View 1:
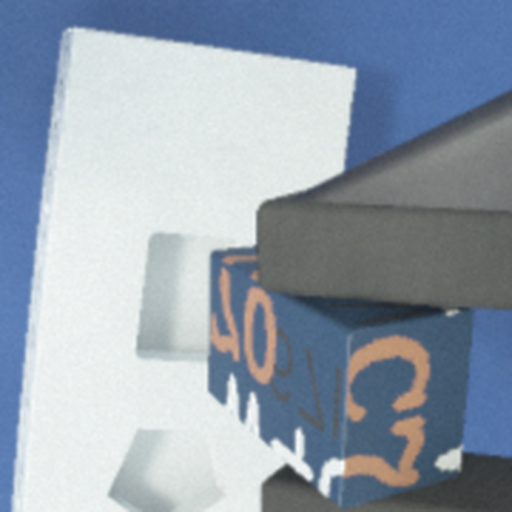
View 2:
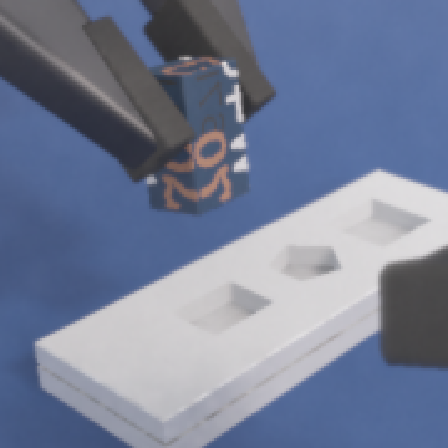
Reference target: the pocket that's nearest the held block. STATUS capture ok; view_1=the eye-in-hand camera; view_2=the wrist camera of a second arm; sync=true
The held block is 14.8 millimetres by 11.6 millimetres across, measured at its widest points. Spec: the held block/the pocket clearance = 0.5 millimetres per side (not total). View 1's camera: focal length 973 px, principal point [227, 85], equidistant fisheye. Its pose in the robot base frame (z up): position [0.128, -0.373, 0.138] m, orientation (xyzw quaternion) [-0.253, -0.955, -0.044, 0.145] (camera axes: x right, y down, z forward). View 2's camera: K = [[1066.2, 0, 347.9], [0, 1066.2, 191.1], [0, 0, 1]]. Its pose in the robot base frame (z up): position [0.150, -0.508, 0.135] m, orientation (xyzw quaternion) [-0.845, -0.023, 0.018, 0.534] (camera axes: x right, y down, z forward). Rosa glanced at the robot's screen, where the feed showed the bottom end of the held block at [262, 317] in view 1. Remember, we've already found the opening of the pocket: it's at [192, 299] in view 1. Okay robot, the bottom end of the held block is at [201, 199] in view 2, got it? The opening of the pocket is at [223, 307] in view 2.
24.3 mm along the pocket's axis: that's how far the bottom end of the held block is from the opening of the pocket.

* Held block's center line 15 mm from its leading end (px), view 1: [344, 369]
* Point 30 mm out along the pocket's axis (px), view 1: [279, 370]
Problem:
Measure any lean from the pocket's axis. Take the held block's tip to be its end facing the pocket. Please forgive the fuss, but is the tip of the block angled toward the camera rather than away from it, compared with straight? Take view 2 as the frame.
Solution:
Yes
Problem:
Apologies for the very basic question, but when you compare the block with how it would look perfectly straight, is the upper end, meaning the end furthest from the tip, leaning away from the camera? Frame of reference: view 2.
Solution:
Yes
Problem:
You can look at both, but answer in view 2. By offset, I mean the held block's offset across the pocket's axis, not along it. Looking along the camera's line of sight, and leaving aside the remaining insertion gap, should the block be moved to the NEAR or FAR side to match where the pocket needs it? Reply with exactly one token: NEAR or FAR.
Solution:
FAR
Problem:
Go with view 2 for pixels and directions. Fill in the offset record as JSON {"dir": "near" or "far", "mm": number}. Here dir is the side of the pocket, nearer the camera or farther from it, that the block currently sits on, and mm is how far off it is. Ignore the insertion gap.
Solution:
{"dir": "near", "mm": 2}
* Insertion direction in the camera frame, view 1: [-0.30, -0.01, 0.95]
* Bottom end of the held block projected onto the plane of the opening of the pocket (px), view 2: [209, 315]
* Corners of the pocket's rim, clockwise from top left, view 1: [149, 231], [249, 239], [232, 363], [134, 359]
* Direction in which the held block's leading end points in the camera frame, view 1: [-0.42, -0.09, 0.90]
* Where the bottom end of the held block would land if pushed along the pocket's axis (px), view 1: [195, 269]
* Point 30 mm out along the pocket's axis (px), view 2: [213, 164]
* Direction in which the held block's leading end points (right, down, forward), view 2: [0.07, 0.95, 0.30]
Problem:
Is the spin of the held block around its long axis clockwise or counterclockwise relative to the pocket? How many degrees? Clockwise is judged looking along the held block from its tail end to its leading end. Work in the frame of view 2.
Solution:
9° counterclockwise
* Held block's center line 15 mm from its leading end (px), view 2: [191, 118]
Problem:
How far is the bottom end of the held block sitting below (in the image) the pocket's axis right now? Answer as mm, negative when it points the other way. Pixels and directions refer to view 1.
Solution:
-4
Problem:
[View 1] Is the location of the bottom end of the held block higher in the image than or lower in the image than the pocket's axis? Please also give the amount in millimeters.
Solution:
4 mm higher
